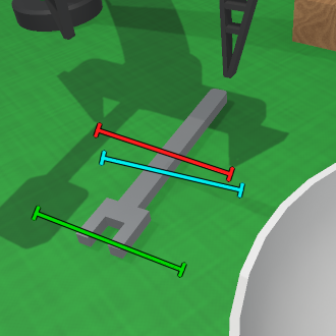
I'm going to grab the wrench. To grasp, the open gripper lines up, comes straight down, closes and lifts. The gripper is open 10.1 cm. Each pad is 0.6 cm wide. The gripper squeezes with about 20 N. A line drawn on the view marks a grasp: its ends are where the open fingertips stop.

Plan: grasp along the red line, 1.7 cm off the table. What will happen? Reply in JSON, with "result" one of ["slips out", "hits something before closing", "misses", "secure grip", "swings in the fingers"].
{"result": "misses"}
